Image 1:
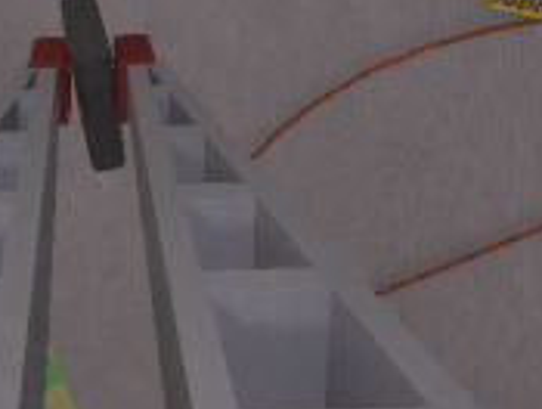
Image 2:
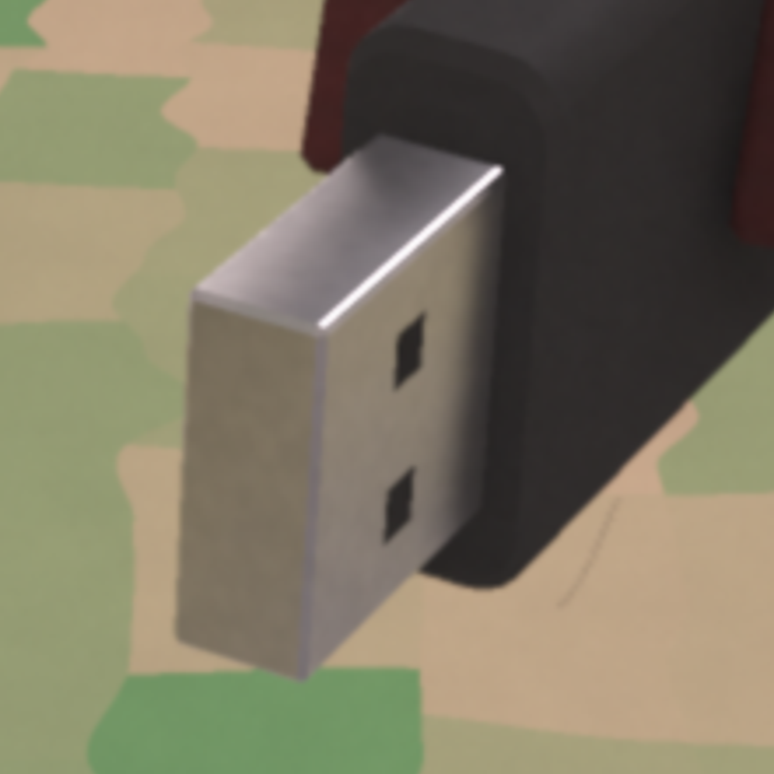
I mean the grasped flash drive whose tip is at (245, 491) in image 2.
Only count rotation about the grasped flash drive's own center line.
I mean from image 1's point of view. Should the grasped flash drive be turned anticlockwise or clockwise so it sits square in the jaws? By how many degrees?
clockwise, 9°
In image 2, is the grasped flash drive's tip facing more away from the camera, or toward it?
toward
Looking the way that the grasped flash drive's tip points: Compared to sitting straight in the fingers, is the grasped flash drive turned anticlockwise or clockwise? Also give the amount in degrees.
anticlockwise, 9°
